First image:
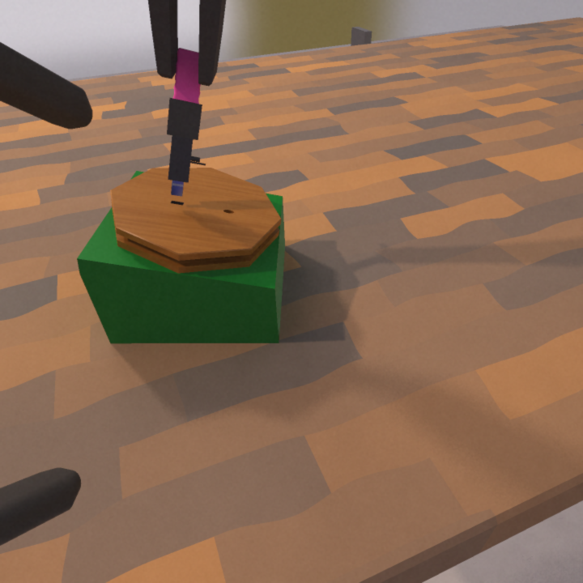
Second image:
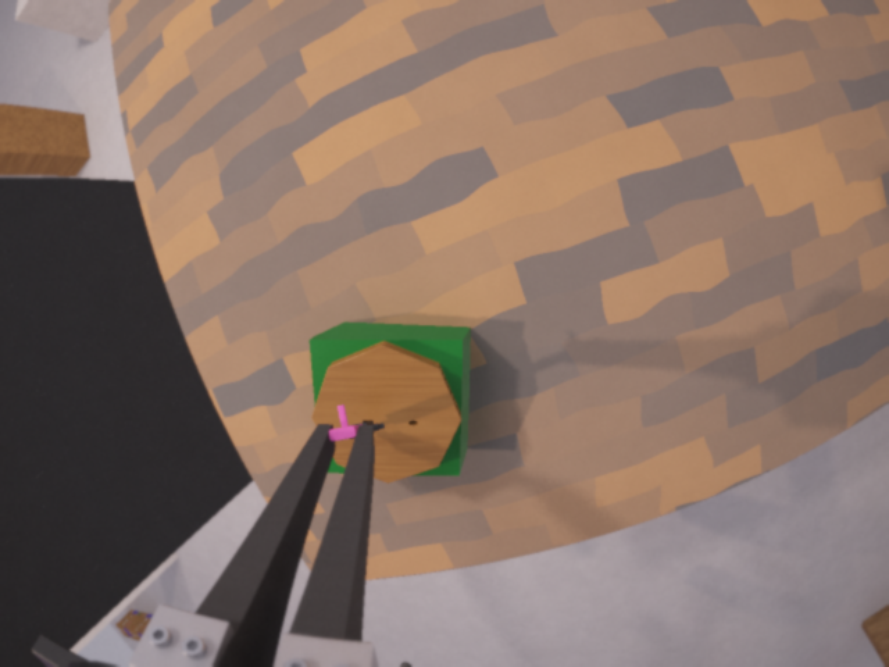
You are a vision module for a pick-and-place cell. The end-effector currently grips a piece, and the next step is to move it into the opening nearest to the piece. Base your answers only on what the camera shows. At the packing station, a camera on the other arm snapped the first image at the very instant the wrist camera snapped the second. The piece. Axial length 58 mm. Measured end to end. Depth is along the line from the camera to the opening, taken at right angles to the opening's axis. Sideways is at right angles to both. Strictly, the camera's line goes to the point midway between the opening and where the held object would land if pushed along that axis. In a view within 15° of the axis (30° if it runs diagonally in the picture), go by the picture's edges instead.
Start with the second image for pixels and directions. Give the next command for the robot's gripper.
Tilt the piece's rear end 8 degrees to the right and 23 degrees away from the viewer, pivoting on its leading end. Twist it 12 degrees clockwise, as seen from its rear end. Move the piece 0.6 mm to the left and 1.5 mm toward the viewer. Then slide it straight in.

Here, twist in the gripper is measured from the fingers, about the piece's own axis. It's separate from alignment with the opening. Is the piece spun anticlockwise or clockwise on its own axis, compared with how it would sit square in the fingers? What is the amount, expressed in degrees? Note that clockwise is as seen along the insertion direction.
Unclear from this view: somewhere between 2 degrees clockwise and 29 degrees anticlockwise. I'd look again from closer, or from another side.
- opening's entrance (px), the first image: [177, 202]
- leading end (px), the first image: [176, 195]
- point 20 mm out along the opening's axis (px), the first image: [177, 161]
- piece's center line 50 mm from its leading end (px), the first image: [188, 72]
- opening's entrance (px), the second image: [368, 422]
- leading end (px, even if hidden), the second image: [366, 429]
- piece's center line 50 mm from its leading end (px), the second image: [346, 432]
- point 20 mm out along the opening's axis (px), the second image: [361, 440]
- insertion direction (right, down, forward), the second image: [0.00, -0.23, 0.97]
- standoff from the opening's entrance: 4.7 mm
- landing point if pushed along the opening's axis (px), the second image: [368, 425]
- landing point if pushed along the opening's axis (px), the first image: [176, 204]

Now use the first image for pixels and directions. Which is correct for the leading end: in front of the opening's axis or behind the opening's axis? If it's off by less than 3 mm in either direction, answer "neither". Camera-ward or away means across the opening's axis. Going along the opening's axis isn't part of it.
neither

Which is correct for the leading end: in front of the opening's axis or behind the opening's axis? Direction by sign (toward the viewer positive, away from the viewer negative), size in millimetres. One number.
+1.6
